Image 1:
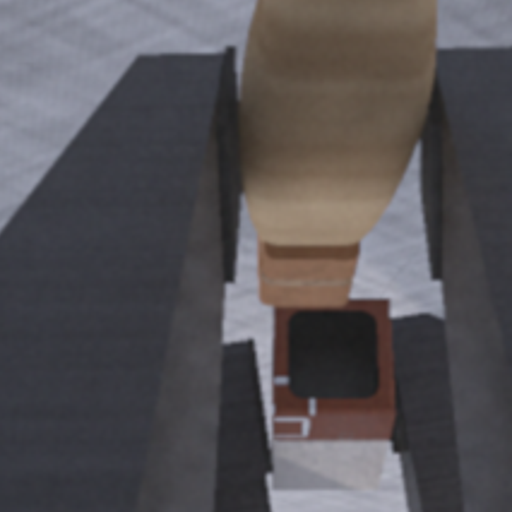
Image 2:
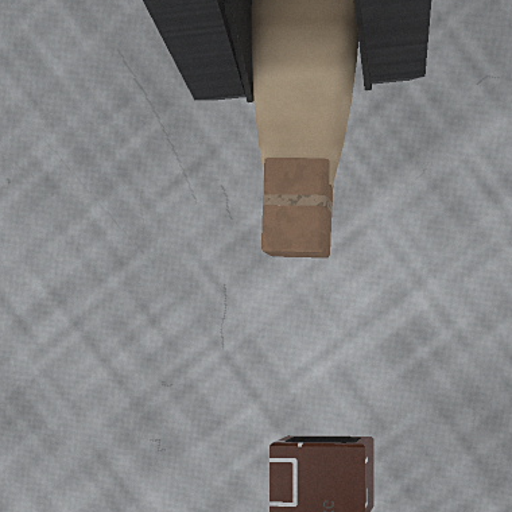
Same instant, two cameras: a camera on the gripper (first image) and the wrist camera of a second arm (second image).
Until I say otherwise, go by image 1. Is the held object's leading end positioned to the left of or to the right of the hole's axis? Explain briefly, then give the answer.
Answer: Tip at (302, 264), hole at (333, 354)
Gap along the axis ≈ 26.2 mm
Pushed straight in, it lands at (297, 351)
Its miss has a component of 35.6 px left
Scale that way ≈ 9.04 px/mm
Offset = 35.6 / 9.04 = 3.9 mm
=> left
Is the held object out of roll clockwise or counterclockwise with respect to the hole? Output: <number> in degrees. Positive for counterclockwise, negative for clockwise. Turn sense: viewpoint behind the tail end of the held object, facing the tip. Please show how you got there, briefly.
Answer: Across its tip, its midline runs from (259, 264) to (345, 264)
Matched to the hole, that would run from (259, 264) to (345, 265)
So it's rolled about 1° counterclockwise
=> 1
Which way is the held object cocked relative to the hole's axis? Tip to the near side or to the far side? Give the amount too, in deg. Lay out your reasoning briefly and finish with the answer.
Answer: Tip at (302, 264)
50 mm back along its center line: (347, 15)
If it were straight, that would be at (316, 16)
The difference has a component of 3.7 px to the far side
At about 11.76 px/mm, that's 3.7 / 11.76 = 0.3 mm
Its tail end leans asin(0.3 / 50) = 0° that way
=> 0 degrees
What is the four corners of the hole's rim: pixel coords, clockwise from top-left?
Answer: (286, 310), (377, 310), (380, 399), (287, 398)
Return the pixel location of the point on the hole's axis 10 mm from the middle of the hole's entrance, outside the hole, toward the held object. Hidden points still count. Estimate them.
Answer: (336, 323)
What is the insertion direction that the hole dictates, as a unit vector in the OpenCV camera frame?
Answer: [0.01, 0.53, 0.85]
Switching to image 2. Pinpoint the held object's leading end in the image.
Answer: (296, 254)
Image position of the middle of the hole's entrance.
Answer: (323, 439)
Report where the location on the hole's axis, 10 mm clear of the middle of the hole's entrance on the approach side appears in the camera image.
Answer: (323, 369)
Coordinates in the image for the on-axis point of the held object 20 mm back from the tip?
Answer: (302, 109)
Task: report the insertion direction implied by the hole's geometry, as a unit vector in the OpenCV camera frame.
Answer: [0.00, 1.00, 0.09]
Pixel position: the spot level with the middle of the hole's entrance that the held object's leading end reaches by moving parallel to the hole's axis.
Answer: (296, 439)
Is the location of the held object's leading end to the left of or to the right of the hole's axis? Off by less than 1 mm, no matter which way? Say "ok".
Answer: left
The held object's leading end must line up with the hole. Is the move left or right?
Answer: right
